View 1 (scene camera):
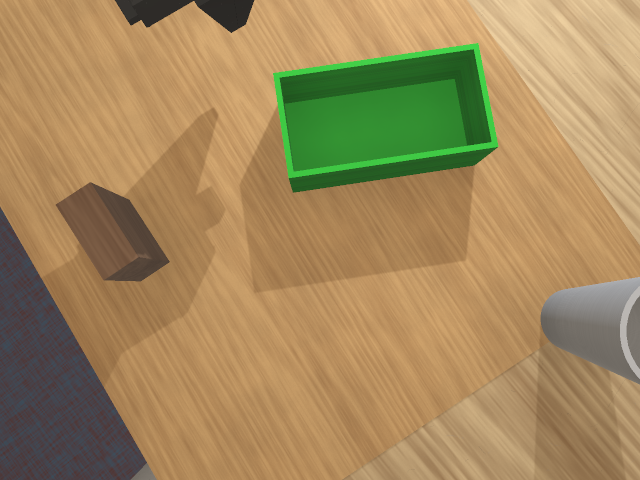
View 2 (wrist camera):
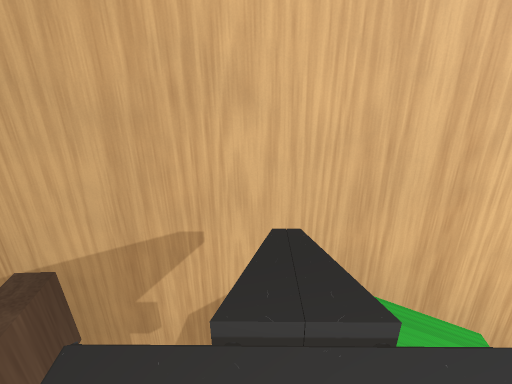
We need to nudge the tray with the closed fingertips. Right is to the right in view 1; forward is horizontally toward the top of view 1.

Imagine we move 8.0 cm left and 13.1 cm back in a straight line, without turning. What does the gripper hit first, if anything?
The tall block
